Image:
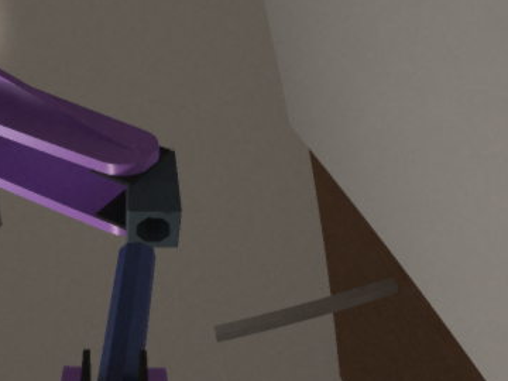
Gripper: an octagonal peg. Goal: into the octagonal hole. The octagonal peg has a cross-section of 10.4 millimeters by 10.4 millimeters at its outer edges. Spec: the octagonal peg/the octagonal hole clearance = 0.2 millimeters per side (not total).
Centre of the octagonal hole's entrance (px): (153, 230)
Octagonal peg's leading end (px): (137, 253)
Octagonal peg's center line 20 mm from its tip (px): (129, 309)
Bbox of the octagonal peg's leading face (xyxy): [119, 242, 155, 263]
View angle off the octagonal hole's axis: 44°
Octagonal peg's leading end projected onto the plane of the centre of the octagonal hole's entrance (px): (137, 227)
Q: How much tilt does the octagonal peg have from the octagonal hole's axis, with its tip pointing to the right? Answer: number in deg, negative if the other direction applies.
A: 7
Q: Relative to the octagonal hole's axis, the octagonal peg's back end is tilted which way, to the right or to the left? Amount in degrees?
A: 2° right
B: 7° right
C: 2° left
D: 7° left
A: D
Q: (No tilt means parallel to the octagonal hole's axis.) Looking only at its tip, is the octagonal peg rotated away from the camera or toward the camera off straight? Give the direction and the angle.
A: Toward the camera, 6°
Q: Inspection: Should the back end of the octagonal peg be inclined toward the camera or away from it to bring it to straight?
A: The back end should be inclined 6° toward the camera.
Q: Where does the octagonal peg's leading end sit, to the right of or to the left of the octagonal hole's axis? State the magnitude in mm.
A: Left, 5.1 mm
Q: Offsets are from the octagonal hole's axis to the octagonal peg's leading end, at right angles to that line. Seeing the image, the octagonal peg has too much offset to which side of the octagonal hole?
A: The left
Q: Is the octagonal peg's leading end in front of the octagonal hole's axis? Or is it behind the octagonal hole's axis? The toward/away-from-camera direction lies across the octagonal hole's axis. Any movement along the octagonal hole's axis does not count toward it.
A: In front
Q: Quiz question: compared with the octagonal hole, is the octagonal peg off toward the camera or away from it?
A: Toward it
